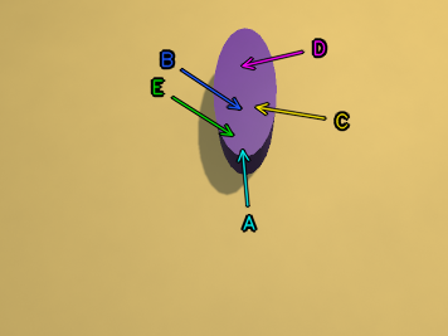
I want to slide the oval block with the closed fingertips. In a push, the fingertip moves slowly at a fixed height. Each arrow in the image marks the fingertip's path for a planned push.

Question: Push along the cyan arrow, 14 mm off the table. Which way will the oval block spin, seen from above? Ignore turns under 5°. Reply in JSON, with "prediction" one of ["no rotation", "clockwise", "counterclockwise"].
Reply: {"prediction": "no rotation"}
